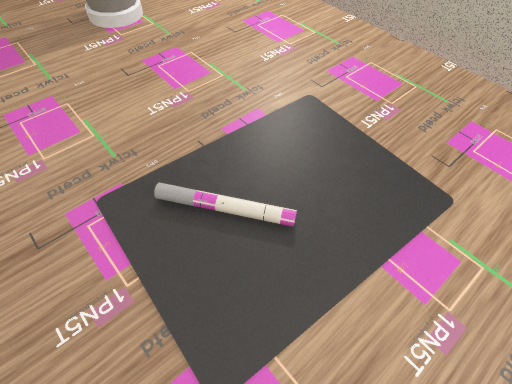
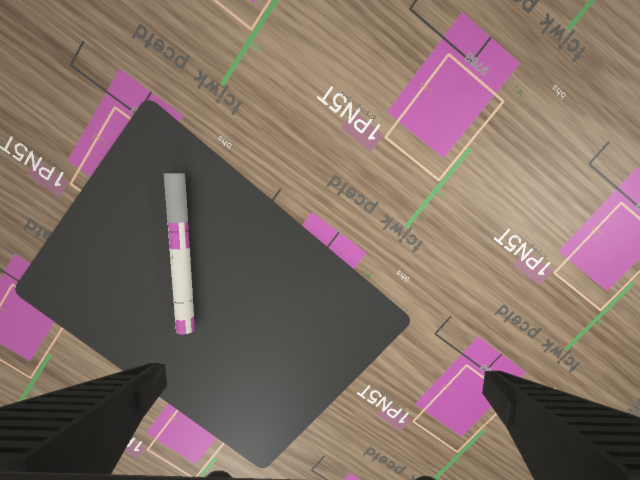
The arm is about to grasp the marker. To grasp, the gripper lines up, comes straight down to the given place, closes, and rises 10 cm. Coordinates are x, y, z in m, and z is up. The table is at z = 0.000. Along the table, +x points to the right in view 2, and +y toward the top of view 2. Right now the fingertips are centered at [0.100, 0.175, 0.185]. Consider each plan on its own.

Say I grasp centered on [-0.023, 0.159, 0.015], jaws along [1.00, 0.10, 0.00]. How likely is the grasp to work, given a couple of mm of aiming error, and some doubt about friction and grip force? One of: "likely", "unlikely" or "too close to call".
unlikely

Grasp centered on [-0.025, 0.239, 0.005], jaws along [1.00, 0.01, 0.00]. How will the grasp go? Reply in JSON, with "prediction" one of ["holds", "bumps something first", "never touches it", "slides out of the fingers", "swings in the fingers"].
{"prediction": "holds"}

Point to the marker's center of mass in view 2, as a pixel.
[180, 255]

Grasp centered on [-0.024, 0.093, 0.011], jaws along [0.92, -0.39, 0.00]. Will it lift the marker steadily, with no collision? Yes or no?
No

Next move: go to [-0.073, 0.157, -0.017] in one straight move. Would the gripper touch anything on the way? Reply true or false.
true

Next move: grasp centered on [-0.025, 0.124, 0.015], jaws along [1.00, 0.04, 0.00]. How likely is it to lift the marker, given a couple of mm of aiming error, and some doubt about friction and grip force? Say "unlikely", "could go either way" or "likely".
unlikely

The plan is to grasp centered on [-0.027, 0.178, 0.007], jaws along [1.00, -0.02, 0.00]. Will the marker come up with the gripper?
Yes

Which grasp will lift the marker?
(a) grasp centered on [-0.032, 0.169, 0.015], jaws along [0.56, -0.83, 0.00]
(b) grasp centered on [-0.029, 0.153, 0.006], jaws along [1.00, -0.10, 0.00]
(b)
